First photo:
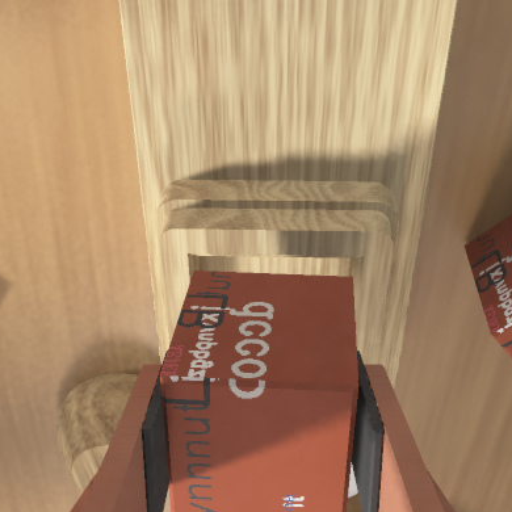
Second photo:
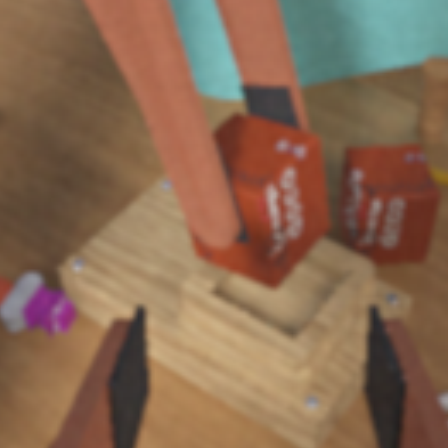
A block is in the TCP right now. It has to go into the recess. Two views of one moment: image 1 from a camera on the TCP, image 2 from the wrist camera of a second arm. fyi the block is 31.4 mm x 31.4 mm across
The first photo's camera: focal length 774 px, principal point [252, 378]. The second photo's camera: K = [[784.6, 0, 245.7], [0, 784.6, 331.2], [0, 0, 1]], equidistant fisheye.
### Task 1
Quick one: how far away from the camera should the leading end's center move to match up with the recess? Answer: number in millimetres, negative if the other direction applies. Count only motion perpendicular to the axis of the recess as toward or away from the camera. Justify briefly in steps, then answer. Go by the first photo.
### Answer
The first photo: leading end at [271, 339], recess at [274, 323]
The second photo: leading end at [263, 244], recess at [279, 278]
Let g be the gap along the axis, d the offset away from the first photo's camera, and s the offset to the right in the first photo
s ≈ -0.5 mm
In the first photo it looks 3.3 mm out along the axis: 0.62 g + 0.78 d = 3.3
In the second photo it looks 10.8 mm out along the axis: 0.65 g - 0.42 d + 0.63 s = 10.8
Solving: g = 13.1 mm, d = -6.2 mm
=> 6.2
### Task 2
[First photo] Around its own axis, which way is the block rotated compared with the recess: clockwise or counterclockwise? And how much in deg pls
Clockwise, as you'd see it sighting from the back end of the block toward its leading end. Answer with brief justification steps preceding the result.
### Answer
Across its leading end, its midline runs from [201, 336] to [343, 342]
Matched to the recess, that would run from [201, 336] to [343, 342]
So it's rolled about 0°
=> 0 degrees
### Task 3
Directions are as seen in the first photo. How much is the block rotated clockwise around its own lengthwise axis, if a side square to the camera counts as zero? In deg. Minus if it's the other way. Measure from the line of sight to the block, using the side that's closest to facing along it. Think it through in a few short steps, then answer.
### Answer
Across its leading end, its midline runs from [201, 336] to [343, 342]
Square to the camera, that would run from [201, 330] to [342, 347]
So it's rolled about 5° counterclockwise
=> -5
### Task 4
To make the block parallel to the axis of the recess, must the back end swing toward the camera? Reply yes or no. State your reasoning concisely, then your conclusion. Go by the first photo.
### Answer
If it were straight, the block would be seen about 39° from end-on
It's seen about 32° from end-on
Its back end leans 39 - 32 = 7° toward the camera, so its leading end points away from the camera
=> No
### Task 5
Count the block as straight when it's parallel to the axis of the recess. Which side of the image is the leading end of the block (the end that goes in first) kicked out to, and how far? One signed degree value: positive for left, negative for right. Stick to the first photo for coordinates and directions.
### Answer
-3°
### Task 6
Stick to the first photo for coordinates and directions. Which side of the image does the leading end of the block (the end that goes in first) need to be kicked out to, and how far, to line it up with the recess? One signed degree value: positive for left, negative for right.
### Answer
3°
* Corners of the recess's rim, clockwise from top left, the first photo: [197, 261], [353, 263], [342, 379], [205, 376]
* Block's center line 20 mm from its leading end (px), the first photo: [265, 394]
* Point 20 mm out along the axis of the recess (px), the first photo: [272, 383]
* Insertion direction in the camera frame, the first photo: [0.04, -0.67, 0.74]
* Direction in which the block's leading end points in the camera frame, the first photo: [0.08, -0.56, 0.82]
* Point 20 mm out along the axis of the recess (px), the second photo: [280, 236]
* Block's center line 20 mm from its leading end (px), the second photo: [254, 198]
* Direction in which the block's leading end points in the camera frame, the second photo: [0.15, 0.63, 0.76]
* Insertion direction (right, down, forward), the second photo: [0.01, 0.60, 0.80]
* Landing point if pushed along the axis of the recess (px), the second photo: [263, 271]
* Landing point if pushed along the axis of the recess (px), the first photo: [273, 301]
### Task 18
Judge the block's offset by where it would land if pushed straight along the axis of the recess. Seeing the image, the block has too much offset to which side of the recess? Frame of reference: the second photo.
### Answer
The left
